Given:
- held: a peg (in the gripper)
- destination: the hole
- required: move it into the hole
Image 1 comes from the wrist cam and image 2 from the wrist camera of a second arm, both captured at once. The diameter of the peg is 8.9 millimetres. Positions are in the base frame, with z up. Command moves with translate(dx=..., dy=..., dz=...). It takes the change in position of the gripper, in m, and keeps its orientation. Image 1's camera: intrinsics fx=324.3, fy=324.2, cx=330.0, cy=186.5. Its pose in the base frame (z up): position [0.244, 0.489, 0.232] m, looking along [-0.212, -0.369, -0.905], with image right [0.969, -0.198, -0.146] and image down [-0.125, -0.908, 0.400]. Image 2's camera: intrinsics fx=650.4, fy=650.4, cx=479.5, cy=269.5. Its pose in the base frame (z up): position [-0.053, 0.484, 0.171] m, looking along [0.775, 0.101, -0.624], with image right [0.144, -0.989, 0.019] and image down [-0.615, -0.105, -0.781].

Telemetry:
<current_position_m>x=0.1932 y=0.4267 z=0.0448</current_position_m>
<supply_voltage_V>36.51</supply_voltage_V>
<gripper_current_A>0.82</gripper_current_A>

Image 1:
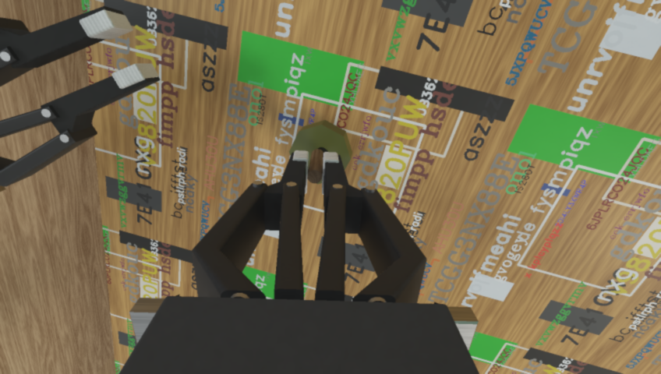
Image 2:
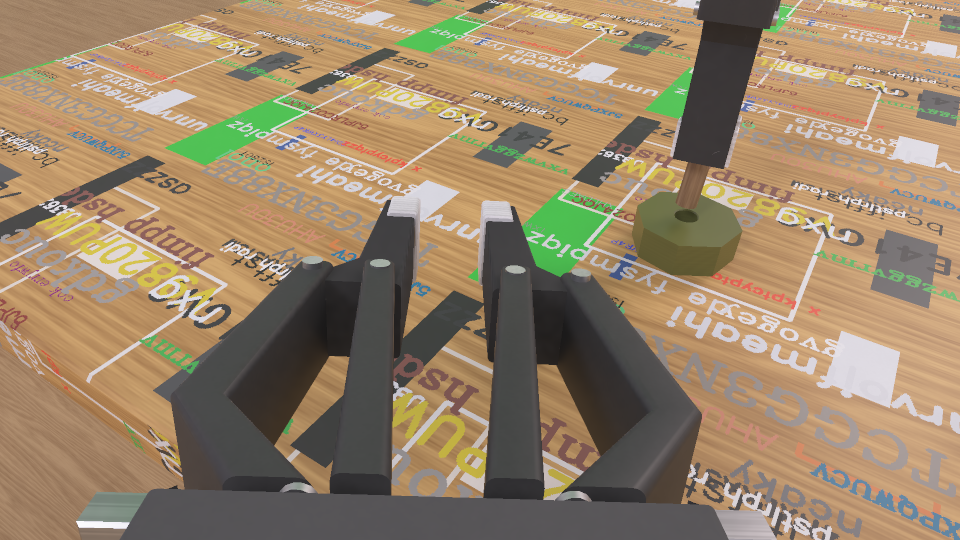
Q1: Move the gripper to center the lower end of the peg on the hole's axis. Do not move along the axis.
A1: translate(dx=0.0012, dy=-0.0016, dz=0.0000)
